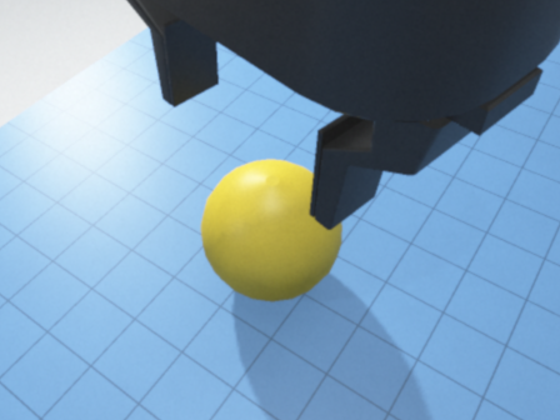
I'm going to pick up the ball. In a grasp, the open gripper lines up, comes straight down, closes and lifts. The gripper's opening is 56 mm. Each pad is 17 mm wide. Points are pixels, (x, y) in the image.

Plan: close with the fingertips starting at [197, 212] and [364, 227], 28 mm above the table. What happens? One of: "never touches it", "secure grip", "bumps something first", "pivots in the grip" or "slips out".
secure grip
